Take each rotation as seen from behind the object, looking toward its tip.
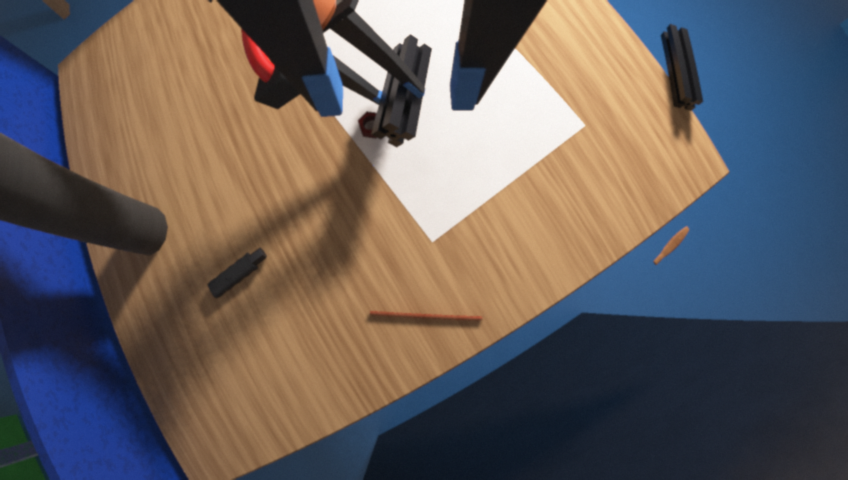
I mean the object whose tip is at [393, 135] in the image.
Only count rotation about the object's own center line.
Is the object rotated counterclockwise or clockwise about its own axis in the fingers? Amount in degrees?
Clockwise, 10.2 deg
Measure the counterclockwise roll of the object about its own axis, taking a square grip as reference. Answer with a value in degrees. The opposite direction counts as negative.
-10.2
